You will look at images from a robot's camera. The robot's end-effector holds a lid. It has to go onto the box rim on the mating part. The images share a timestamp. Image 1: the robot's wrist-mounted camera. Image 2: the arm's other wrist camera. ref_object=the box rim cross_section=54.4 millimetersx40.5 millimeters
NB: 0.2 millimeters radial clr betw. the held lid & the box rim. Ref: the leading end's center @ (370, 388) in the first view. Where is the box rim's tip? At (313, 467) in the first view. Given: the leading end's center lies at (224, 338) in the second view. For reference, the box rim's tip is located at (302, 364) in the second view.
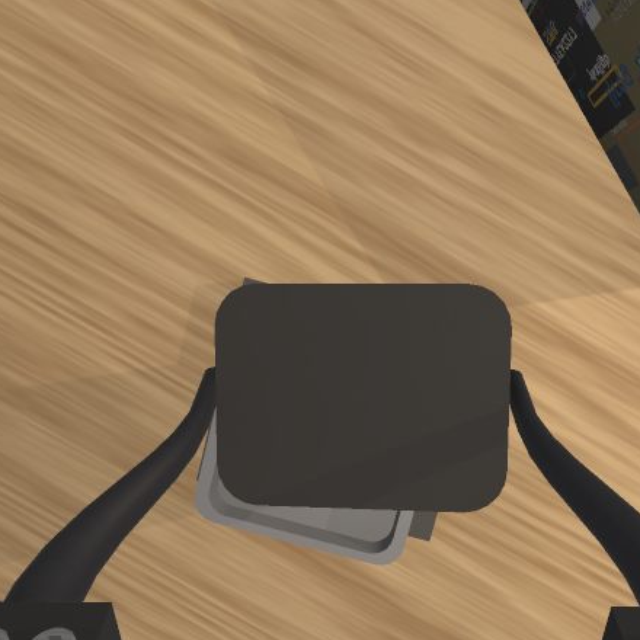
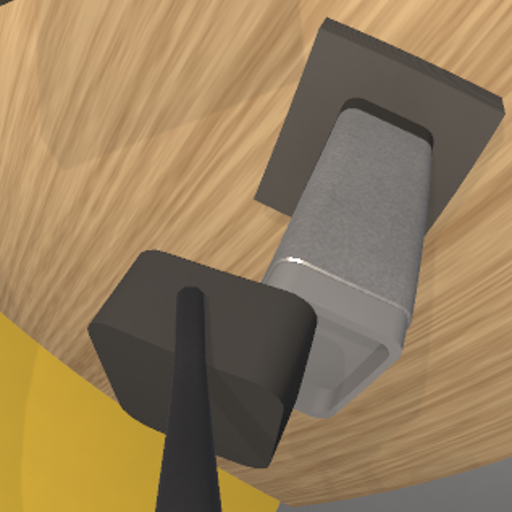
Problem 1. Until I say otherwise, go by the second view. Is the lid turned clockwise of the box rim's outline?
No.
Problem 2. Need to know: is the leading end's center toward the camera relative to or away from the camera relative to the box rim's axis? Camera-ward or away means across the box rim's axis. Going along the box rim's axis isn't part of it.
Toward
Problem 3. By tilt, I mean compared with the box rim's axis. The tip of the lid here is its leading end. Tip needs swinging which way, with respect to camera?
Away from the camera.
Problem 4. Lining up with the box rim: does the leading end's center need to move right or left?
Right
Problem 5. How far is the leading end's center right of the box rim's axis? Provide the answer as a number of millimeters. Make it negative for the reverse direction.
-23
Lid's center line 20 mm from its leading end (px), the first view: (360, 397)
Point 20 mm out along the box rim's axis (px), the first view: (304, 486)
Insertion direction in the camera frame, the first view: [0.02, -0.12, 0.99]
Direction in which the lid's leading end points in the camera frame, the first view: [0.10, -0.12, 0.99]
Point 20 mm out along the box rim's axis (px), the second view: (278, 421)
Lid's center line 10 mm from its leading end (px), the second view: (208, 368)
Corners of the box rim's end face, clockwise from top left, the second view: (269, 282), (410, 346), (325, 422), (217, 372)
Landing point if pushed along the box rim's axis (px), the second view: (236, 314)
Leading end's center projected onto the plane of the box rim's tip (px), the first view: (370, 384)
